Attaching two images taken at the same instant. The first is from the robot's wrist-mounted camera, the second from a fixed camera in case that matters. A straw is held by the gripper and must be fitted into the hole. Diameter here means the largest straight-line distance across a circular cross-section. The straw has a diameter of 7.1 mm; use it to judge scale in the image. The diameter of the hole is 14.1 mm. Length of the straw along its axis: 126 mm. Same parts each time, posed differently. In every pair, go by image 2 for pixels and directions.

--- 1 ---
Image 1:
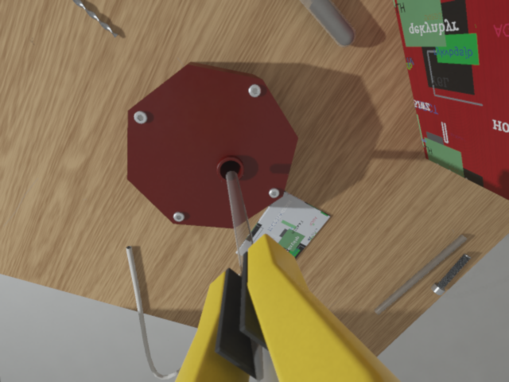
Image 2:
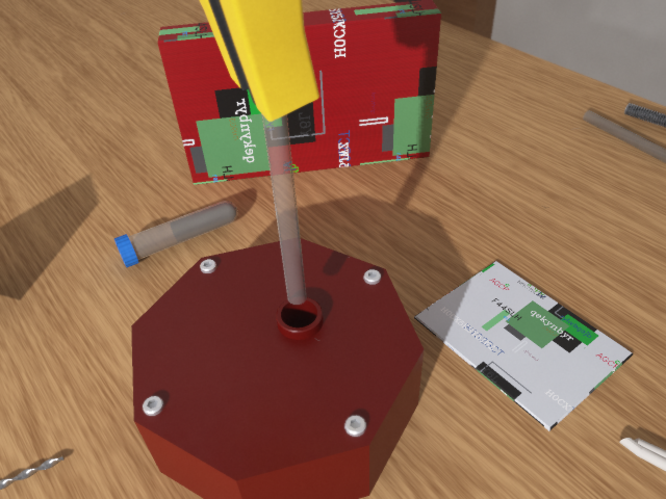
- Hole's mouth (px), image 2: [299, 313]
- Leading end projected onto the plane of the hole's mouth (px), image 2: [299, 313]
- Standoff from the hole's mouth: 0.009 m

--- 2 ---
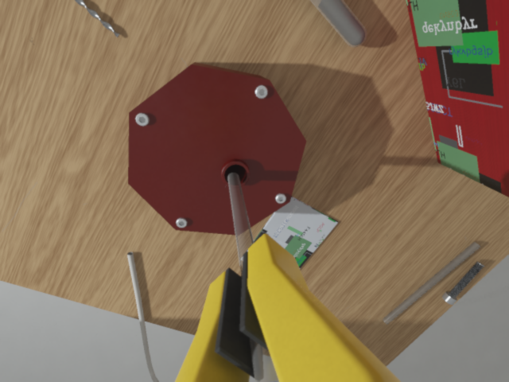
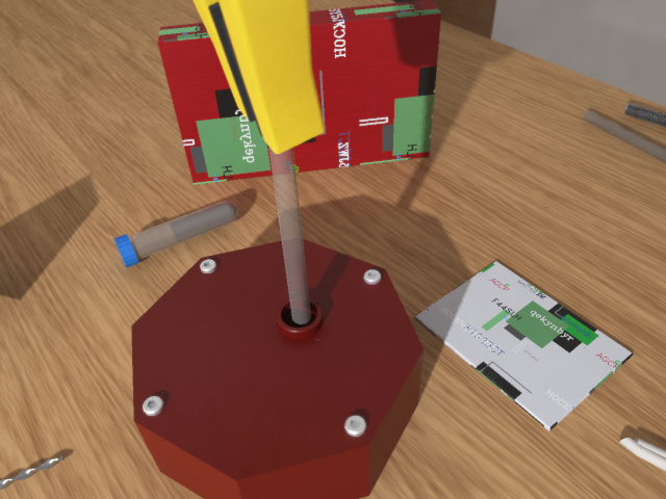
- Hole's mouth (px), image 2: [299, 313]
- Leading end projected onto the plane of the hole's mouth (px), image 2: [301, 317]
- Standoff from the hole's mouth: 0.000 m
